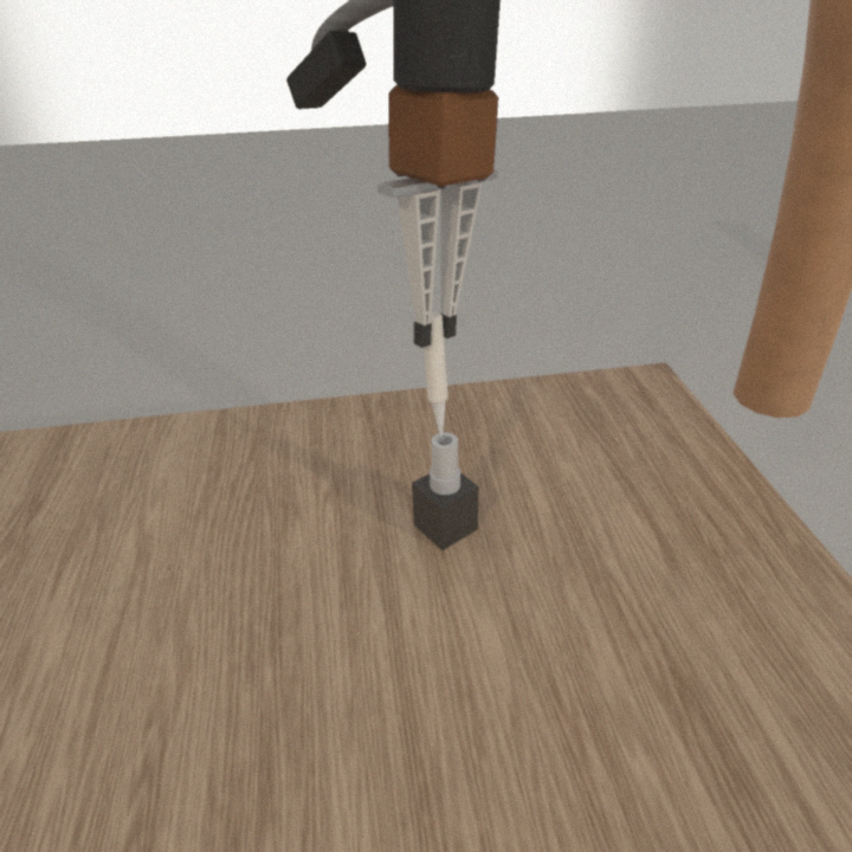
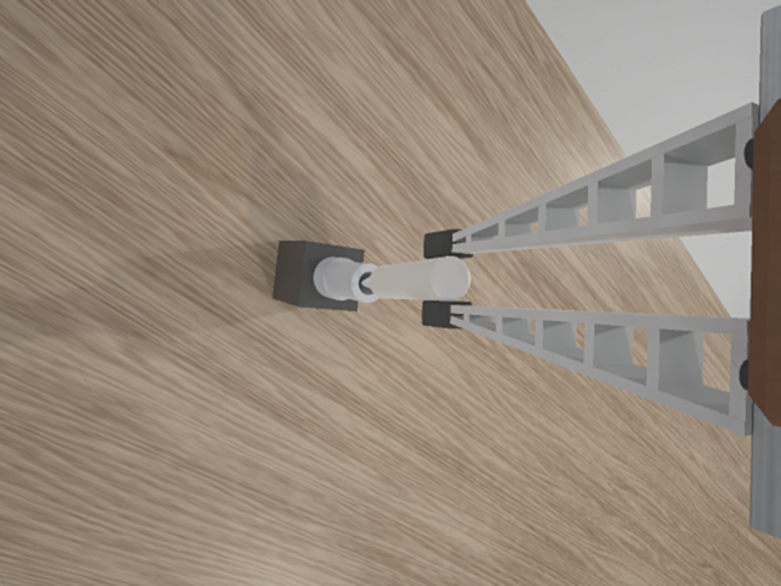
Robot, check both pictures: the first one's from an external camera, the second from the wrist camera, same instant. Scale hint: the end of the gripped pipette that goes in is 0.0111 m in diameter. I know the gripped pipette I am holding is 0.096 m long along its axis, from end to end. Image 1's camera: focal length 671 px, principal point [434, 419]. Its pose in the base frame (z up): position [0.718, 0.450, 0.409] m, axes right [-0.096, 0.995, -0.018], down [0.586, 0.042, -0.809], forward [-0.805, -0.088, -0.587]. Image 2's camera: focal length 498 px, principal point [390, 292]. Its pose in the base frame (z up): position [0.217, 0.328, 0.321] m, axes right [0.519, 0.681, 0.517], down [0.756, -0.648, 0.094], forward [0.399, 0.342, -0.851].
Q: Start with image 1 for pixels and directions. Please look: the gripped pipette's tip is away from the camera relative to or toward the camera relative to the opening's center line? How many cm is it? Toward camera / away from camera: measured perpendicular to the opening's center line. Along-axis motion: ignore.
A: Away, 0.3 cm
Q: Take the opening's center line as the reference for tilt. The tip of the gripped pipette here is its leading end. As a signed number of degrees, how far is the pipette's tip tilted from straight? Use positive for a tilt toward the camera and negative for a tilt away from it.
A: +11°
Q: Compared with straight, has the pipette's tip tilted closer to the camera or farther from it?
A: Closer to the camera.
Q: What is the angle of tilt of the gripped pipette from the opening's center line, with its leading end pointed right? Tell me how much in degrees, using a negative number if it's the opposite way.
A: 4
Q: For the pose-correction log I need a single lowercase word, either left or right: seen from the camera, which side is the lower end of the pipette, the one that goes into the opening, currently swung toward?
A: right
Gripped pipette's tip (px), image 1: [441, 435]
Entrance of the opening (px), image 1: [444, 440]
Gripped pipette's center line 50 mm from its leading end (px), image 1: [436, 375]
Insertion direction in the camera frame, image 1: [0.02, 0.81, 0.59]
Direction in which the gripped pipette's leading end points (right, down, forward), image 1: [0.08, 0.90, 0.42]
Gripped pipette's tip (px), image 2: [363, 283]
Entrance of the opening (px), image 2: [368, 283]
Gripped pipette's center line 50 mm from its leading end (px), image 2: [400, 281]
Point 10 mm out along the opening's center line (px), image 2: [378, 284]
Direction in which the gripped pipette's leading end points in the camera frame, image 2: [-0.36, 0.00, 0.93]
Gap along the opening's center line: 0.2 cm
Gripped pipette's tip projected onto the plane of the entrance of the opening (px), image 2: [362, 282]
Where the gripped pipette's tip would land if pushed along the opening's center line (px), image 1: [441, 437]
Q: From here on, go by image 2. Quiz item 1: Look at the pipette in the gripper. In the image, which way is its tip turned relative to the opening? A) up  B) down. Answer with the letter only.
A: B
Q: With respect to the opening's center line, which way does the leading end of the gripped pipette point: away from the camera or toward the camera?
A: Away
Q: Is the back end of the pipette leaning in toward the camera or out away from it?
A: toward
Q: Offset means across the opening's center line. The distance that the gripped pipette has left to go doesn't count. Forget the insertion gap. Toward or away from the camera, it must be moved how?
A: Away from the camera
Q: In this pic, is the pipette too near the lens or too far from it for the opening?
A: Too near
